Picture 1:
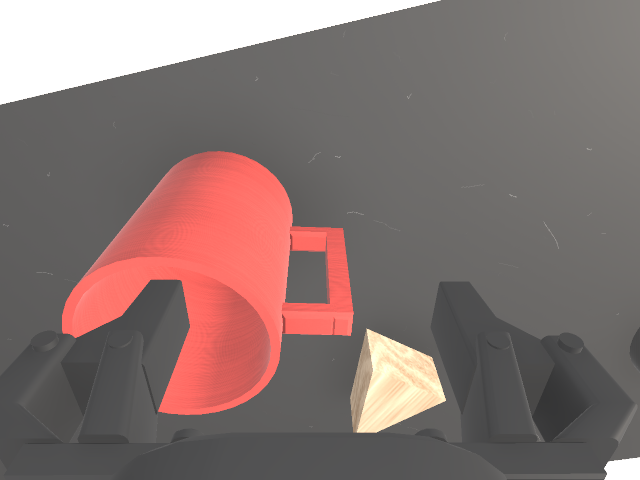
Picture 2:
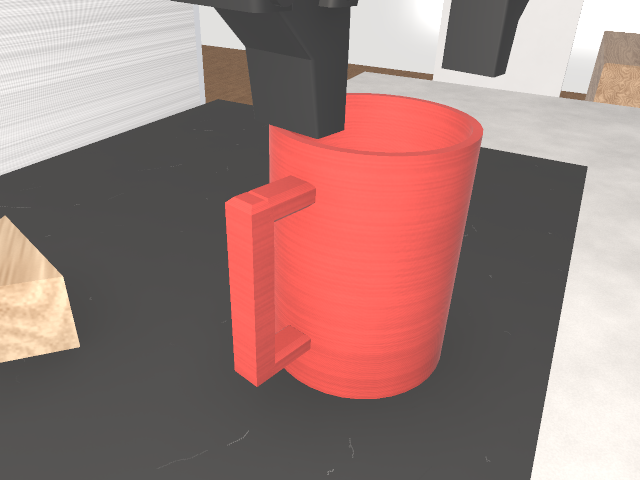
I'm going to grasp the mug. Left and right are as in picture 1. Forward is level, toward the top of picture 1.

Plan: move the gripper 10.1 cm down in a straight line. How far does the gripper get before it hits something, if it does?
About 2.7 cm
